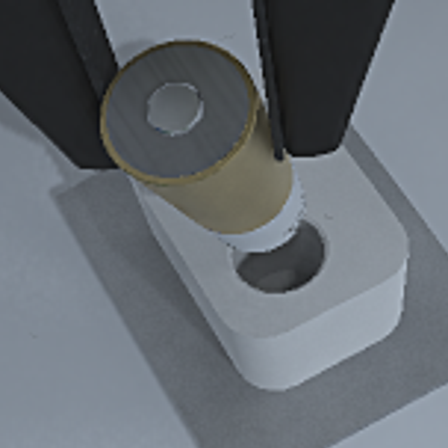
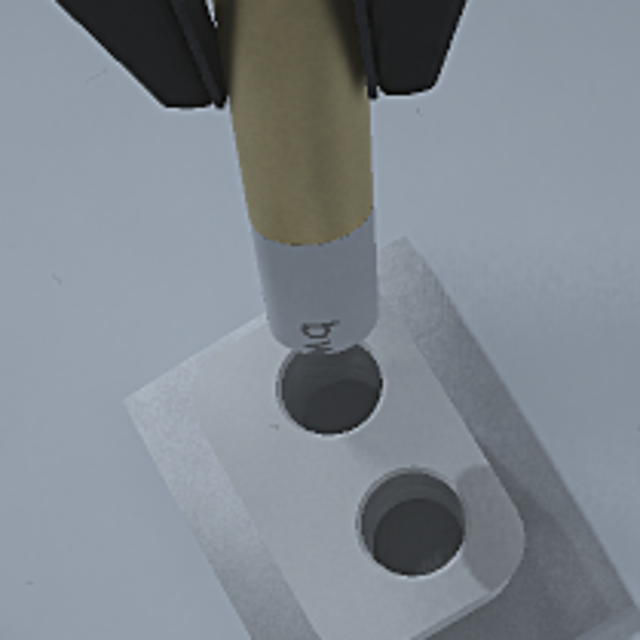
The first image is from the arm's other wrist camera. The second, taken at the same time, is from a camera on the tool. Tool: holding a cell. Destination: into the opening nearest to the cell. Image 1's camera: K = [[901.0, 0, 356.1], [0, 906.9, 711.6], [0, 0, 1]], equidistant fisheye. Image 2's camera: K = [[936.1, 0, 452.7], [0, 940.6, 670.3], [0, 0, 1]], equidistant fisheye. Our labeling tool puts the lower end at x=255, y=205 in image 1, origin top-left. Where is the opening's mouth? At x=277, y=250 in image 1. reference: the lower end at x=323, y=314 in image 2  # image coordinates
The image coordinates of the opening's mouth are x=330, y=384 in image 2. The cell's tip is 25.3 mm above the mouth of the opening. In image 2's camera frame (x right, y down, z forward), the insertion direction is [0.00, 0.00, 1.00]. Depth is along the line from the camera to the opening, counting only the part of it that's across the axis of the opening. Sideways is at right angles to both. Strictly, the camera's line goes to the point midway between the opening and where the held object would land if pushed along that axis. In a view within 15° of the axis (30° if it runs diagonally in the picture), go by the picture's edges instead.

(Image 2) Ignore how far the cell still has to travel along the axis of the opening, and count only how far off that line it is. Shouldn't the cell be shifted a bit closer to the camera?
Yes
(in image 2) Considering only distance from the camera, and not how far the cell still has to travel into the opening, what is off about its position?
It is too far from the camera
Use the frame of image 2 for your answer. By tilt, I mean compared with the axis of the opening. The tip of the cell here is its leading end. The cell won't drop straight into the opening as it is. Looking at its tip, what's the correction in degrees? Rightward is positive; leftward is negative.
+9°
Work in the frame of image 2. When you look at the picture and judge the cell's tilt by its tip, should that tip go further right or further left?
The tip should go further right.
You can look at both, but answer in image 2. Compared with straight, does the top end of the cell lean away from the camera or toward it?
away
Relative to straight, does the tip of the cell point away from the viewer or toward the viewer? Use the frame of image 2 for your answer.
toward
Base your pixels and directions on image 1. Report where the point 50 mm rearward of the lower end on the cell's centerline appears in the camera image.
x=202, y=140
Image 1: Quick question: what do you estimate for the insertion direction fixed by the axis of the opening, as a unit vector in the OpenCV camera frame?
[0.00, 0.00, 1.00]
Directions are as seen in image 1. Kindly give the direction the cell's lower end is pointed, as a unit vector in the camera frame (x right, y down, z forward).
[0.03, -0.37, 0.93]
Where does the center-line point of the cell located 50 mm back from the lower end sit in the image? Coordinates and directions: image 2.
x=294, y=53
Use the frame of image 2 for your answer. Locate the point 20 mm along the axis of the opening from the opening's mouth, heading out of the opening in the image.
x=315, y=349
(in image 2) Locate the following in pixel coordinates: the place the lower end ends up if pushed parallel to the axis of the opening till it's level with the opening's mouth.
x=341, y=363
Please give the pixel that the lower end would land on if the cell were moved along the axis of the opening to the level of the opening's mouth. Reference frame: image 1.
x=268, y=267
